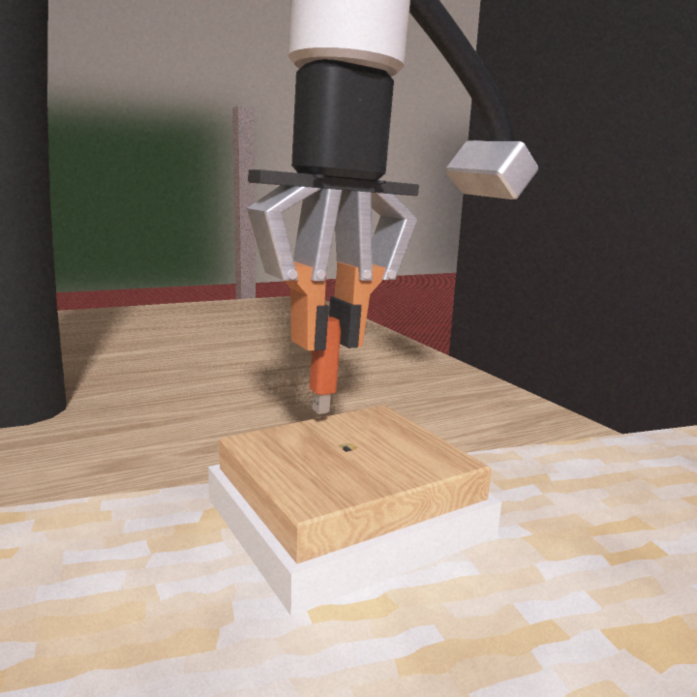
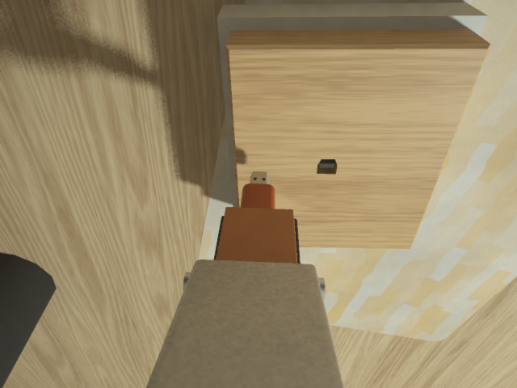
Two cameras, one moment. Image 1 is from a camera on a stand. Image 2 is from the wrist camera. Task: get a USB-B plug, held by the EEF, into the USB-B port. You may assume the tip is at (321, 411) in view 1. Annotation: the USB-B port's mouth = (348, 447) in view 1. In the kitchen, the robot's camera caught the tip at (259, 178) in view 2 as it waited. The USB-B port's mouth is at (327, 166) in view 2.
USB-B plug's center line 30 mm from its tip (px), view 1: (324, 359)
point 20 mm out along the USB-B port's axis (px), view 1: (349, 411)
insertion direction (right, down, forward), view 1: [-0.04, 0.96, 0.29]
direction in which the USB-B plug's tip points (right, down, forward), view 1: [-0.08, 0.96, 0.26]
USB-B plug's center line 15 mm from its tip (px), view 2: (258, 200)
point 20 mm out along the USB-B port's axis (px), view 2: (332, 196)
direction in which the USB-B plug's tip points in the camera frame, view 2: [0.04, -0.61, 0.79]
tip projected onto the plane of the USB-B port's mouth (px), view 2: (260, 165)
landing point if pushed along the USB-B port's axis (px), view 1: (320, 426)
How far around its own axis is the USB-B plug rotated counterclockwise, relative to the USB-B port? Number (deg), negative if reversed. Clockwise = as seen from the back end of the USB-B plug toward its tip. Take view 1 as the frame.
-2
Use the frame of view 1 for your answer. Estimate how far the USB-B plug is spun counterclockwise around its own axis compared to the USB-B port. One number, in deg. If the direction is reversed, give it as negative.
-2
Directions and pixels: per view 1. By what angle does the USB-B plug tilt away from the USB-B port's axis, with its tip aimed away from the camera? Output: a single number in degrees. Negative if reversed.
-1
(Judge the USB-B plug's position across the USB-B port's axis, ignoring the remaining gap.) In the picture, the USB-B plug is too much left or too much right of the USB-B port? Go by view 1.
Too much left
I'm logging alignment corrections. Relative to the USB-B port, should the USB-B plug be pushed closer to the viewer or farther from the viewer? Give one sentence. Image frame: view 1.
It should be pushed closer to the viewer.
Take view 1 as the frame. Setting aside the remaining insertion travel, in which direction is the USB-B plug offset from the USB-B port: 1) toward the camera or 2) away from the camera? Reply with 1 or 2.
2
